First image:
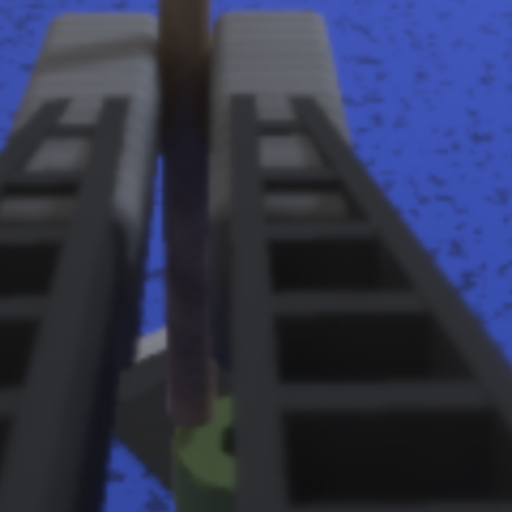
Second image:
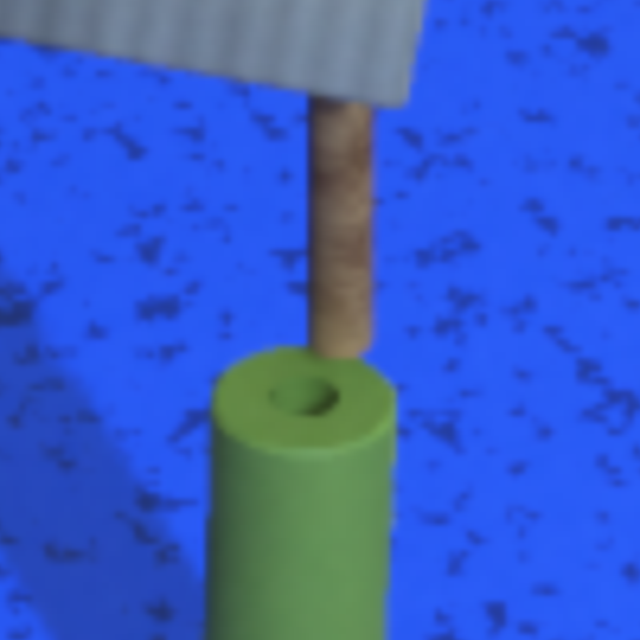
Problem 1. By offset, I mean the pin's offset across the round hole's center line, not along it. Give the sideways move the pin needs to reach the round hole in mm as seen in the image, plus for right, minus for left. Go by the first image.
+4.6 mm
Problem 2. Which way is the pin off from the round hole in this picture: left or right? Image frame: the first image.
left
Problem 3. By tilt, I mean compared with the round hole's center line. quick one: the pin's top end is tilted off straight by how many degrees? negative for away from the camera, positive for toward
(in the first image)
+2°
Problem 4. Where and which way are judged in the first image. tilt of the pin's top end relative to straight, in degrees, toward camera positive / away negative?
+2°
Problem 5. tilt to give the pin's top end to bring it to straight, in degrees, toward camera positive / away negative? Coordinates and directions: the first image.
-2°
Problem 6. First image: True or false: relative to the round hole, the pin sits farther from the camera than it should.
True
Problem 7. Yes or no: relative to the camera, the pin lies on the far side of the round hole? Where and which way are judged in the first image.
Yes
